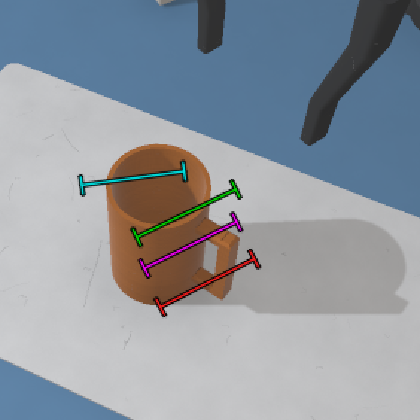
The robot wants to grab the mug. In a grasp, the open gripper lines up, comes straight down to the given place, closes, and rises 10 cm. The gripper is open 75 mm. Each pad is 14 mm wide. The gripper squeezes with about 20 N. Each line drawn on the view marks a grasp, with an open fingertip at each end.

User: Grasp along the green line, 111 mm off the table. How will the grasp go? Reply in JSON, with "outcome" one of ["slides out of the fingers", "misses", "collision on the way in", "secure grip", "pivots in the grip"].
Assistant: {"outcome": "misses"}
